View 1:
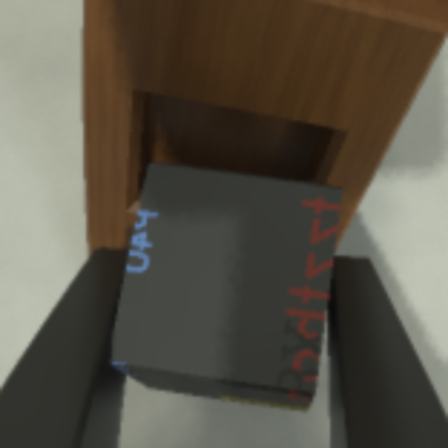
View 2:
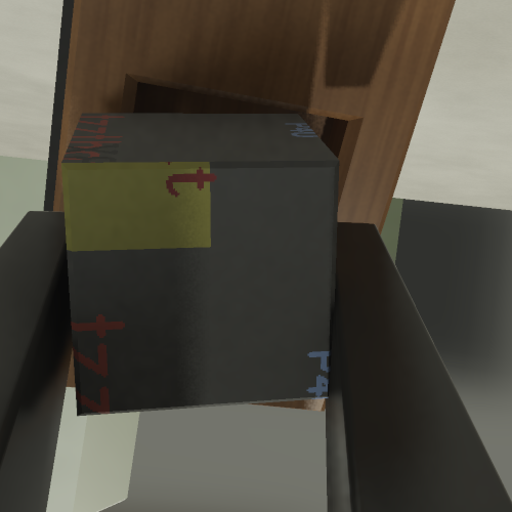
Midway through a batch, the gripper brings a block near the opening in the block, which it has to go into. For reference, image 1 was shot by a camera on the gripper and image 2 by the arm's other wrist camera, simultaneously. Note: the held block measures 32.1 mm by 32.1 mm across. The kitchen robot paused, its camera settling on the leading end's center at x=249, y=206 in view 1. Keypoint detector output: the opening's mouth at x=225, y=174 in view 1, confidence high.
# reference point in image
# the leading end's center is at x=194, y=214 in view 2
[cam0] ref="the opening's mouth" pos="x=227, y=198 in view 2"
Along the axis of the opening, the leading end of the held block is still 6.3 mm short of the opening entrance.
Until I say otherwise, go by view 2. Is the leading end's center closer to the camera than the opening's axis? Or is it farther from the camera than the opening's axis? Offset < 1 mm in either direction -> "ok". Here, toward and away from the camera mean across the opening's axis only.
ok
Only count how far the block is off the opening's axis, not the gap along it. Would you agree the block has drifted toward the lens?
Yes
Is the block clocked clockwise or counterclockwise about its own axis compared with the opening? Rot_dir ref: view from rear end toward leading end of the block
counterclockwise
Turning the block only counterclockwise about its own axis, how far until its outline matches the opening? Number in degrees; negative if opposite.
-10
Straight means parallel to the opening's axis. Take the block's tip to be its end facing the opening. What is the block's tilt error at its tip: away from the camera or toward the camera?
The tip is off by 15° away from the camera.
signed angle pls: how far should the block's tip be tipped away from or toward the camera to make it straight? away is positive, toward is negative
-15°
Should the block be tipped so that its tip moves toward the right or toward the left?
Its tip should move toward the right.
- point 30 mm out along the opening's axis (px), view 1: x=203, y=319
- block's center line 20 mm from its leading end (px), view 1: x=231, y=313
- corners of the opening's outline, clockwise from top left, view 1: x=142, y=98, x=335, y=135, x=293, y=236, x=134, y=208
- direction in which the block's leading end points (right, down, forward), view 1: [0.12, -0.95, 0.28]
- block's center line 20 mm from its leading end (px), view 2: x=201, y=254
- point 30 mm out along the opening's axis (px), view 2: x=230, y=308
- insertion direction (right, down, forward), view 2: [-0.15, -0.54, 0.83]
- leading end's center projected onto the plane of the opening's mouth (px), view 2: x=195, y=194
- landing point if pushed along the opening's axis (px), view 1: x=253, y=179
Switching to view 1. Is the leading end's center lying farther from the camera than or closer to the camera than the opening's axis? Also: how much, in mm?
0.2 mm farther
